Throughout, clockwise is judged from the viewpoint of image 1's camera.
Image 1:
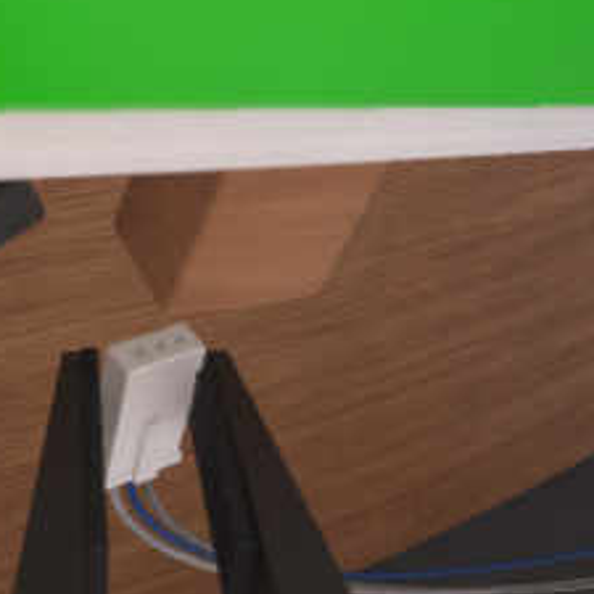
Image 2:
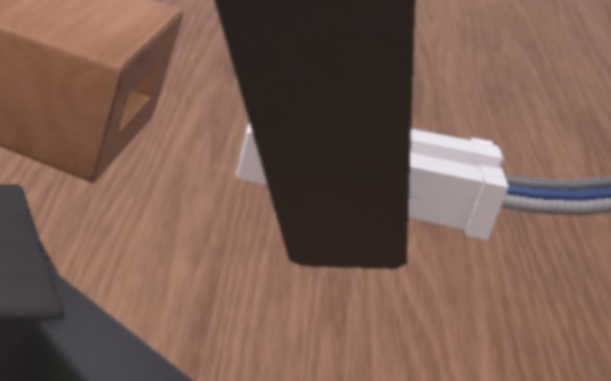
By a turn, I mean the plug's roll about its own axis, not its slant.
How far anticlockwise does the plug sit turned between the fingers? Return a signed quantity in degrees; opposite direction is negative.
28
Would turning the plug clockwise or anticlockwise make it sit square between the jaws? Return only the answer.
Clockwise
